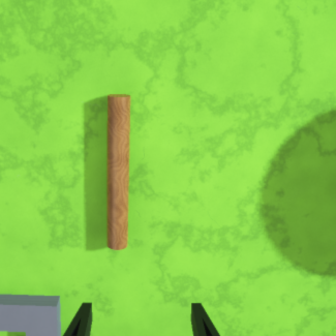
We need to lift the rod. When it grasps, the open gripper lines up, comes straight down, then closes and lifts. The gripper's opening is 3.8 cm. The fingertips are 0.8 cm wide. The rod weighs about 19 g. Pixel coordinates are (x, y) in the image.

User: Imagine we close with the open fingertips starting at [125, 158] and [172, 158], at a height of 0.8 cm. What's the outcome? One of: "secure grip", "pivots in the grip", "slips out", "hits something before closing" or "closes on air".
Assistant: hits something before closing
